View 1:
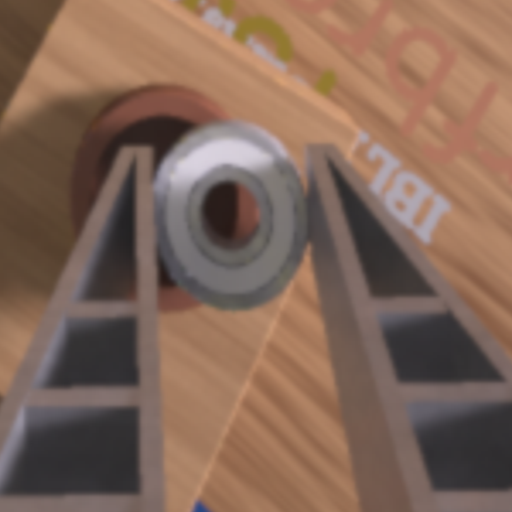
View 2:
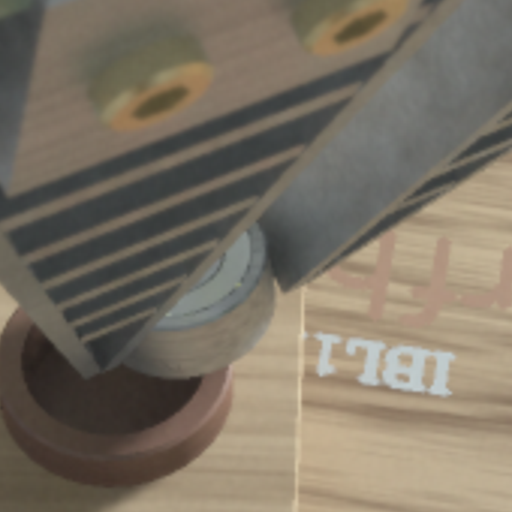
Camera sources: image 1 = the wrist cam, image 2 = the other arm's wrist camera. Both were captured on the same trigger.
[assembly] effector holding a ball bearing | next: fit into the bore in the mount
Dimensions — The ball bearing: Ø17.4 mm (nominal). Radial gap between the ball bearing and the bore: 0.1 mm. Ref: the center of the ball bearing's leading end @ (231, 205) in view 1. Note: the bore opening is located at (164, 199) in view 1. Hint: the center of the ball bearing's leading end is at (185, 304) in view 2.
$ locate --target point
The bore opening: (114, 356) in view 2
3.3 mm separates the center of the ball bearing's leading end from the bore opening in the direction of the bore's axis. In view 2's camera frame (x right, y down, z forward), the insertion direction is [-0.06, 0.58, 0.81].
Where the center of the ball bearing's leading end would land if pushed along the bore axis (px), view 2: (185, 324)
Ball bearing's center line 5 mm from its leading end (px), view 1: (230, 212)
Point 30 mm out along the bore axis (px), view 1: (167, 284)
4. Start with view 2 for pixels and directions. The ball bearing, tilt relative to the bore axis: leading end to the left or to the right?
Right
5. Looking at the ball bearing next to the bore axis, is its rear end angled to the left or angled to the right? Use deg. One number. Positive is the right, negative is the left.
-7
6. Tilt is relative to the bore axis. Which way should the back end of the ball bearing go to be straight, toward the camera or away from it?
Toward the camera, by 4°.
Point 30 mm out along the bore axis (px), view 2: (96, 152)
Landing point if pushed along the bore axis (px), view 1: (229, 197)
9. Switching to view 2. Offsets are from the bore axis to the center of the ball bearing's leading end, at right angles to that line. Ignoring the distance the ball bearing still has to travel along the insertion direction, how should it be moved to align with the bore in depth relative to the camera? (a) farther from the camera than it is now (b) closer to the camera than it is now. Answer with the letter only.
b
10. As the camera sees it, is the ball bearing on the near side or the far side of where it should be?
the far side
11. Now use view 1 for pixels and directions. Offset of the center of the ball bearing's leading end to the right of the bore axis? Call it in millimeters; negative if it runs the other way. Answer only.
8
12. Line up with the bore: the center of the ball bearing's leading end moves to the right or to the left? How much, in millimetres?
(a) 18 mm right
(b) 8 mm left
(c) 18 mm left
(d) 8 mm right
b
